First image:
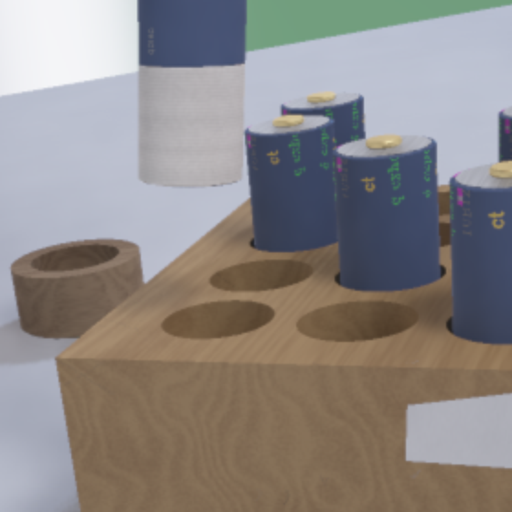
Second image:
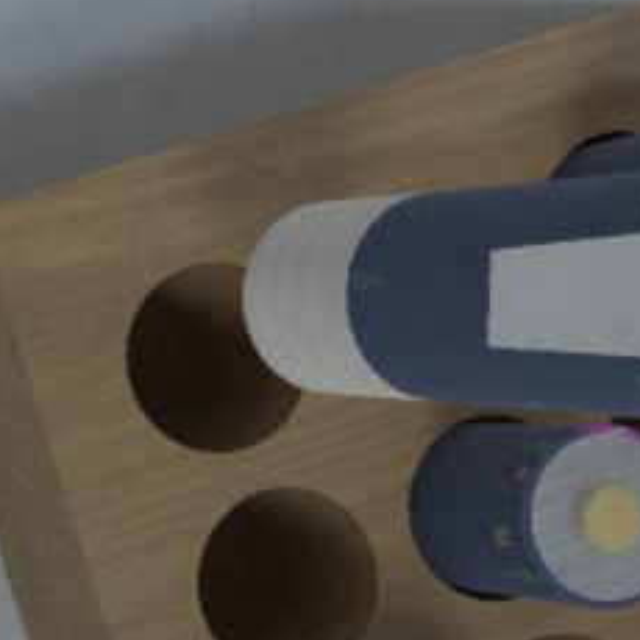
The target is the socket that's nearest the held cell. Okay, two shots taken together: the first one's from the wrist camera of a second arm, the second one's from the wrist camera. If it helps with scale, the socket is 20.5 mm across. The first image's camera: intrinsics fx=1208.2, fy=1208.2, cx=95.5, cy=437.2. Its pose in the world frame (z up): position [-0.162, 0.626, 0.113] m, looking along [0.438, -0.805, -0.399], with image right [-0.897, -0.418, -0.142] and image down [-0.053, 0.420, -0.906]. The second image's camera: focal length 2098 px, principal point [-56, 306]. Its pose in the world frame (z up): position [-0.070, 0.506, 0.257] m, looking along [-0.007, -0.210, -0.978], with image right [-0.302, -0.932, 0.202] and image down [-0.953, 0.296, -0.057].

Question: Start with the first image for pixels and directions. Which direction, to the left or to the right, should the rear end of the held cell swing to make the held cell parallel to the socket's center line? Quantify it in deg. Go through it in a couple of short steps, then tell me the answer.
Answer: Tip at [190, 179]
20 mm back along its center line: [191, 61]
If it were straight, that would be at [177, 63]
The difference has a component of 14.4 px to the right
At about 5.92 px/mm, that's 14.4 / 5.92 = 2.4 mm
Its rear end leans asin(2.4 / 20) = 7° that way, so its tip points to the left
Answer: left, 7°
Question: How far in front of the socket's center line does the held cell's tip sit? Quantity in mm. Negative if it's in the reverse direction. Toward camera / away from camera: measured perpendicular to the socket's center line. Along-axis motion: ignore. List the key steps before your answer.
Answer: The first image: tip at [190, 179], socket at [217, 318]
The second image: tip at [326, 297], socket at [217, 357]
Let g be the gap along the axis, d the offset away from the first image's camera, and s the offset to the right in the first image
s ≈ -2.2 mm
In the first image it looks 24.8 mm out along the axis: 0.95 g + 0.32 d = 24.8
In the second image it looks 11.0 mm out along the axis: 0.33 g + 0.78 d + 0.53 s = 11.0
Solving: g = 24.3 mm, d = 5.3 mm
Answer: -5.3
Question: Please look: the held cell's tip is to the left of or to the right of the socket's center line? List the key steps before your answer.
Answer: Tip at [190, 179], socket at [217, 318]
Gap along the axis ≈ 24.4 mm
Pushed straight in, it lands at [204, 311]
Its miss has a component of 12.0 px to the left
Scale that way ≈ 5.52 px/mm
Offset = 12.0 / 5.52 = 2.2 mm
Answer: left
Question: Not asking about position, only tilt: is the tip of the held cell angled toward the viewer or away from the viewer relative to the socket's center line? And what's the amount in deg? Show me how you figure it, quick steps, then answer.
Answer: If it were straight, the held cell would be seen about 78° from end-on
It's seen about 81° from end-on
Its rear end leans 81 - 78 = 3° away from the viewer, so its tip points toward the viewer
Answer: toward, 3°
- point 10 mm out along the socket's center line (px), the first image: [211, 265]
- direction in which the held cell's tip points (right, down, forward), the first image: [0.02, 0.93, 0.35]
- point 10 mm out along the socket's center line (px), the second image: [249, 354]
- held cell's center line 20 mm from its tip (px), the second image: [440, 296]
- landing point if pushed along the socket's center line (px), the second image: [240, 311]
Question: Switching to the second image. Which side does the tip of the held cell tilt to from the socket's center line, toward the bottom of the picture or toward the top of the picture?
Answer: up
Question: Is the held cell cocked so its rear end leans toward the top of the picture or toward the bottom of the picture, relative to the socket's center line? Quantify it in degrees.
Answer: down, 4°
